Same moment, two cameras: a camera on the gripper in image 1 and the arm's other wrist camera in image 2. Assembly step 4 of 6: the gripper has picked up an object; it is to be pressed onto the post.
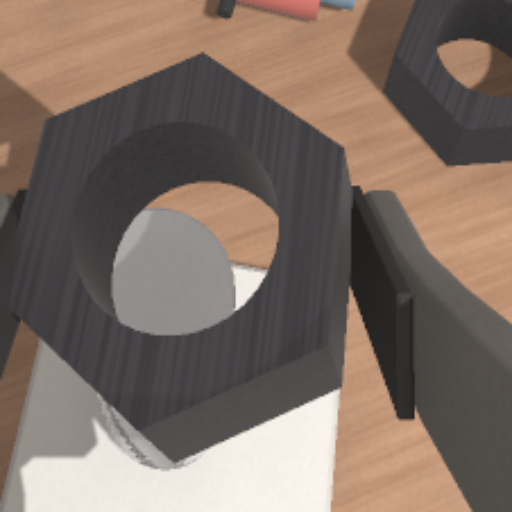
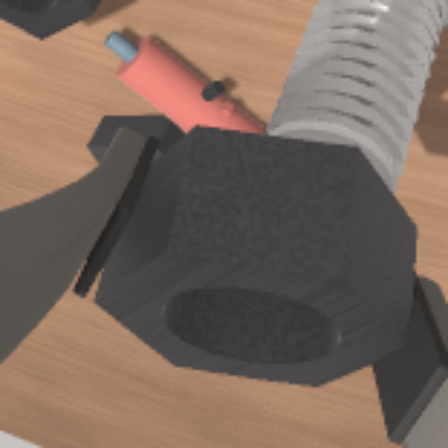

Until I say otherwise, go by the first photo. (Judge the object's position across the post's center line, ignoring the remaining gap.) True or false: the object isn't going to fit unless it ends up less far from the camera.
False
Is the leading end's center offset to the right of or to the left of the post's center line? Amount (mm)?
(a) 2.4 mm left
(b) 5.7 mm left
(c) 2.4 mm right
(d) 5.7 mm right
d
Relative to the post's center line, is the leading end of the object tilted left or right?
Right
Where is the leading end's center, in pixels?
(203, 274)
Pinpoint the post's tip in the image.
(154, 286)
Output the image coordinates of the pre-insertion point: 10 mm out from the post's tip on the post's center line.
(151, 258)
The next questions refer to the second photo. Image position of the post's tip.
(325, 174)
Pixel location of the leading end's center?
(270, 207)
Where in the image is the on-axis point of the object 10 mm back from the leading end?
(258, 276)
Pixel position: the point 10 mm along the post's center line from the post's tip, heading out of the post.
(304, 233)
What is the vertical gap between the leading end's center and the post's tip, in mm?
10.0
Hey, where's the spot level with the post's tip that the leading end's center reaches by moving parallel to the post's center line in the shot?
(293, 148)
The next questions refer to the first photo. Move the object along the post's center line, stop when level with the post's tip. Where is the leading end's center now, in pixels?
(203, 301)
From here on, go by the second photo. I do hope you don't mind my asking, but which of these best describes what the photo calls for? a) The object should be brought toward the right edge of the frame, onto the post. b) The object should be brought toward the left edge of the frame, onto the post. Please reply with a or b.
a
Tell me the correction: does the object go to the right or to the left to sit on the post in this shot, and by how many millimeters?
To the right, 5.2 millimeters
